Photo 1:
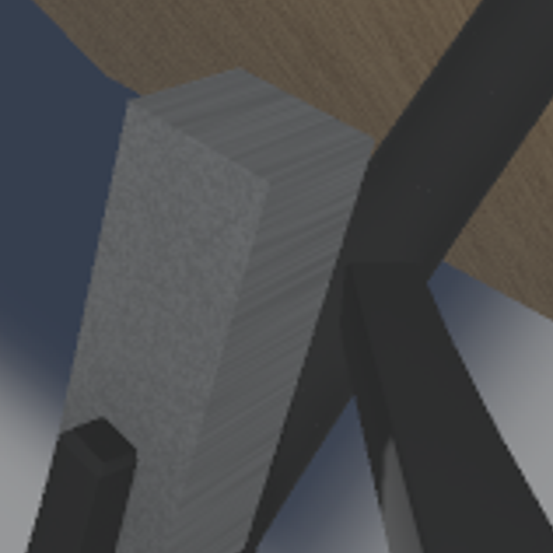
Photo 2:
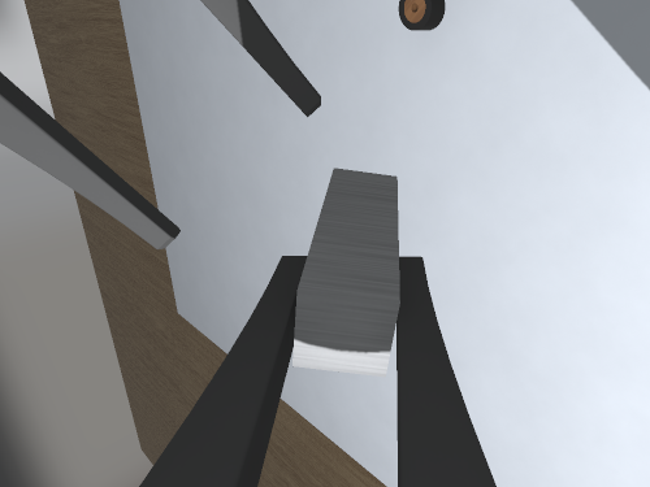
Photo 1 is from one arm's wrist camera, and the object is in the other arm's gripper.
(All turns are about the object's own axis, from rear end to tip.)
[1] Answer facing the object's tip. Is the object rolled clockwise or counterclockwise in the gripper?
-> Counterclockwise
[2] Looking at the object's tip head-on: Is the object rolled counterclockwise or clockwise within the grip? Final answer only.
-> Counterclockwise
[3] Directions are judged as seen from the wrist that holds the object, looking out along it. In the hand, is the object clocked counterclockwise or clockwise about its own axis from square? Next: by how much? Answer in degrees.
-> Clockwise, 8°
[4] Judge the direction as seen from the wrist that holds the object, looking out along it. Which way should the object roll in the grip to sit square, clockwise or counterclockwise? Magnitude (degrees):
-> Counterclockwise, 8°
